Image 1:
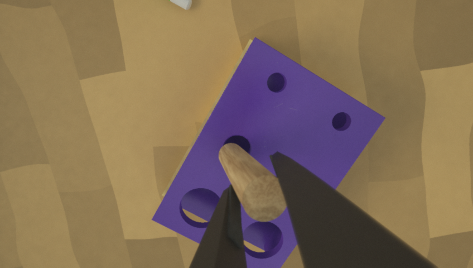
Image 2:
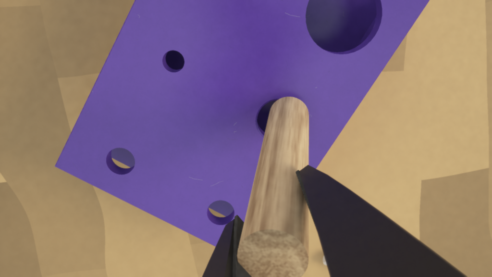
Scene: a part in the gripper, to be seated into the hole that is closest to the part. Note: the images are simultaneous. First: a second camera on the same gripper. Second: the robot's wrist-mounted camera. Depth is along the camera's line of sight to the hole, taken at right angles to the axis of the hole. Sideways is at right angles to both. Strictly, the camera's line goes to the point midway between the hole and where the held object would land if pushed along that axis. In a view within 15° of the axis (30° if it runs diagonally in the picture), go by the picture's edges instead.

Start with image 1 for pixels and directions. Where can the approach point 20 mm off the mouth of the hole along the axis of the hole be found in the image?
[237, 158]
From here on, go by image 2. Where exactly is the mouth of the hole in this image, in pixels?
[278, 120]
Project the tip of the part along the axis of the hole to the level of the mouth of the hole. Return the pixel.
[288, 112]
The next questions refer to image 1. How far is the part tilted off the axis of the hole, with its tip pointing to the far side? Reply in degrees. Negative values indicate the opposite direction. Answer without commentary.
+7
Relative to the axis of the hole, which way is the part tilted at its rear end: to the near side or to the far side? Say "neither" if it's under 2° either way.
near side
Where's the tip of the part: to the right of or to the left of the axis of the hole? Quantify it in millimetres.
3.9 mm left
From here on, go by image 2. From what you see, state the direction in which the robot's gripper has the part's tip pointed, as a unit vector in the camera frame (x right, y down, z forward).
[0.13, -0.41, 0.90]
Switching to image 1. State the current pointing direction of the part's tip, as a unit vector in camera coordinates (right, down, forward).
[-0.16, -0.09, 0.98]
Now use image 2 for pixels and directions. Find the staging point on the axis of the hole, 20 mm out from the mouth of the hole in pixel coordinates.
[282, 135]
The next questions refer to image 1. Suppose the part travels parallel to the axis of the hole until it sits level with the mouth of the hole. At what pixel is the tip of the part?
[231, 153]
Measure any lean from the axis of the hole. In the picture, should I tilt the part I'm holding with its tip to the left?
No
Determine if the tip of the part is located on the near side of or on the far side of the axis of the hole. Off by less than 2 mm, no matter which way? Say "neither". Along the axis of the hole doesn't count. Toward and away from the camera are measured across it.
far side
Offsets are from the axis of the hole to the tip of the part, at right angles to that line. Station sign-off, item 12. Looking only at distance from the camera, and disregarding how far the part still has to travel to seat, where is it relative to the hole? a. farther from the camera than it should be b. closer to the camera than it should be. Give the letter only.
a
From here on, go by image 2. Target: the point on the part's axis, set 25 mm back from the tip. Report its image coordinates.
[285, 142]
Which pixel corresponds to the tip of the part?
[289, 115]
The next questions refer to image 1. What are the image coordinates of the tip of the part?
[230, 155]
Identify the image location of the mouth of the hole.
[237, 148]
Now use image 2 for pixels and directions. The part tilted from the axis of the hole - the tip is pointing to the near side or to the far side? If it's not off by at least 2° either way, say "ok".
near side
